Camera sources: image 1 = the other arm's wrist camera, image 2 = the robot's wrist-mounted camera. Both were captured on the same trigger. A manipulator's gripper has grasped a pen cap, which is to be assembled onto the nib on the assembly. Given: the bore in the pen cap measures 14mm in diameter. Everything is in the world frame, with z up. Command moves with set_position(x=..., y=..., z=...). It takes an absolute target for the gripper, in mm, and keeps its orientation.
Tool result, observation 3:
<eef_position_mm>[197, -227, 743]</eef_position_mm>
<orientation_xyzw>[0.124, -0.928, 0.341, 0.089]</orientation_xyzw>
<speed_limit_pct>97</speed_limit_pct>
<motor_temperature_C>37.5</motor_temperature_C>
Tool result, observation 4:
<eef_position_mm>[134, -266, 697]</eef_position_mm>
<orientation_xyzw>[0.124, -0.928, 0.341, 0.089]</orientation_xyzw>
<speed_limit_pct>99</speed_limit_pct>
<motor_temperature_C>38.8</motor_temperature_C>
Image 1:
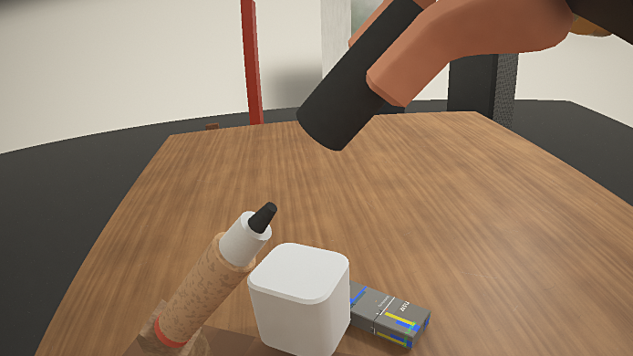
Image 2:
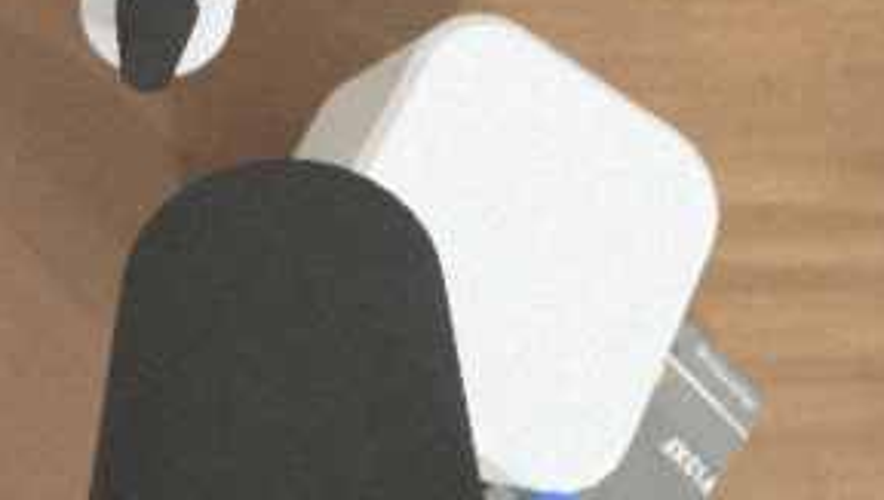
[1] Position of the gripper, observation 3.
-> [197, -227, 743]
